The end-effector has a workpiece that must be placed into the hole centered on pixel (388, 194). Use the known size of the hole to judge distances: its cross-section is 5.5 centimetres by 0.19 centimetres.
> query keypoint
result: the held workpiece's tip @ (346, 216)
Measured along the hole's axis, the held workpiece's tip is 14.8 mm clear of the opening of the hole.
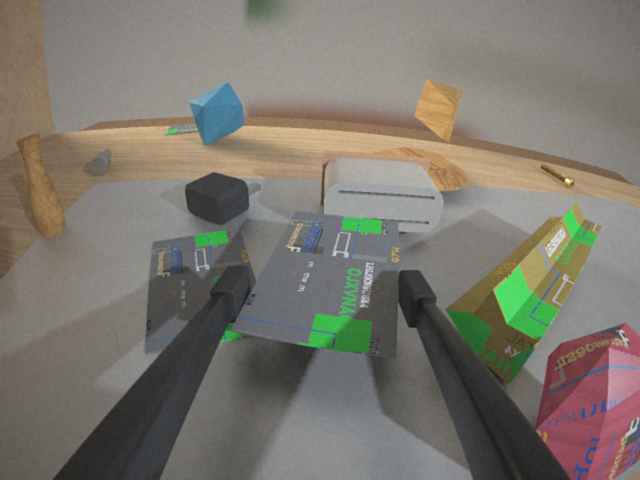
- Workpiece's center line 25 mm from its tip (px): (339, 242)
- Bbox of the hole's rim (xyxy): [339, 190, 434, 199]
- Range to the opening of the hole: 18.8 cm
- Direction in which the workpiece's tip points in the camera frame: [0.19, -0.53, 0.83]
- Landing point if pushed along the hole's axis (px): (345, 204)
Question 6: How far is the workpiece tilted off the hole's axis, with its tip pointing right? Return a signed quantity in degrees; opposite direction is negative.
10
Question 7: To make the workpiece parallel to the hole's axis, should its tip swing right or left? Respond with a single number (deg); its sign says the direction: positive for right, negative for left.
-10
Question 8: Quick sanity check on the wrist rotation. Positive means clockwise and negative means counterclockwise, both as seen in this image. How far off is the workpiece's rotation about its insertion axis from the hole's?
-2°
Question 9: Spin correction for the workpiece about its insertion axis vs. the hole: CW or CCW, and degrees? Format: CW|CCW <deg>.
CW 2
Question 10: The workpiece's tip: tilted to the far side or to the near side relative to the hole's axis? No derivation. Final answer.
Far side
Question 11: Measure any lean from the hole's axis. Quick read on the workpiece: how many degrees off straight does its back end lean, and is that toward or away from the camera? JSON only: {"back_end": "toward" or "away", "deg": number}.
{"back_end": "toward", "deg": 3}
